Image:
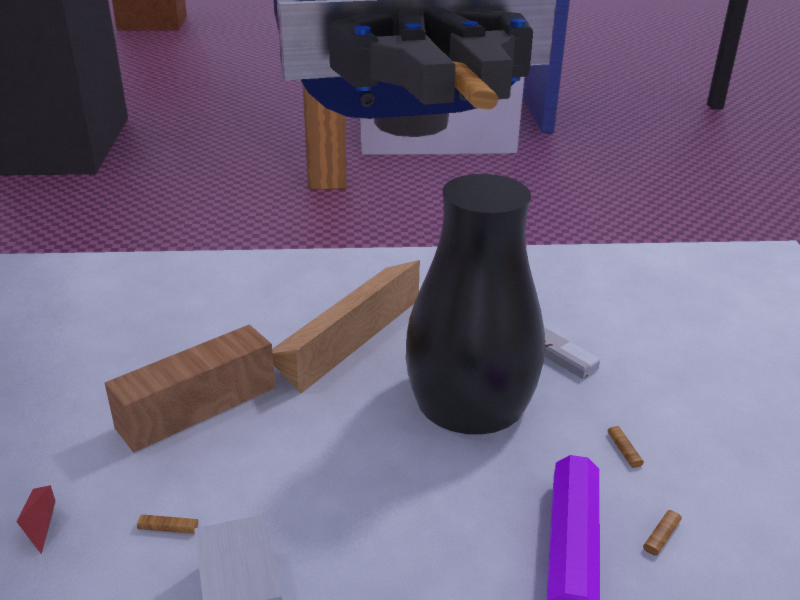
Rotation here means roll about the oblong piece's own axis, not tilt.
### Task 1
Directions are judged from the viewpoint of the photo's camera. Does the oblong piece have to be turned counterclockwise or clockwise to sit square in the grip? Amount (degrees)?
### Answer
11° counterclockwise

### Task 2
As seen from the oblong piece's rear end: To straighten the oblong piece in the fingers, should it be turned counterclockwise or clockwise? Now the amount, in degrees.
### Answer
11° clockwise

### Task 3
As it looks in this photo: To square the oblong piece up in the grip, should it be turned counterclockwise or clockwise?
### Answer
Counterclockwise

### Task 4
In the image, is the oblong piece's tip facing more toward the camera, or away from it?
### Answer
Toward
